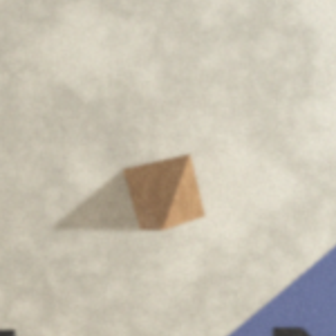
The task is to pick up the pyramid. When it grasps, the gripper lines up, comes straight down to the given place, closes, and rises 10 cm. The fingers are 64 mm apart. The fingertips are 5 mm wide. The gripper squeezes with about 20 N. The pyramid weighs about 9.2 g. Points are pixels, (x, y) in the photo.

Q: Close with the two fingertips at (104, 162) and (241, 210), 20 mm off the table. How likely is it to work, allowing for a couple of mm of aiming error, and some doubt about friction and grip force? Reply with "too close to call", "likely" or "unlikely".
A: unlikely
